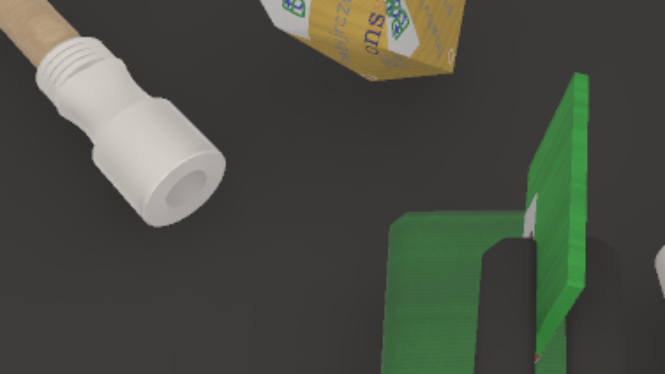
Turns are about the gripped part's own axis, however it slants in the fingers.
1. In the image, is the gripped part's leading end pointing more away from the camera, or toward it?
Away

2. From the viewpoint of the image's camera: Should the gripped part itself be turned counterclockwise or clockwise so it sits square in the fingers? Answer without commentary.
Counterclockwise

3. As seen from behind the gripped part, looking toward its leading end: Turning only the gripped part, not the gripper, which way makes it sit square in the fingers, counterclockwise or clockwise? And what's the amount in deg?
Counterclockwise, 17°
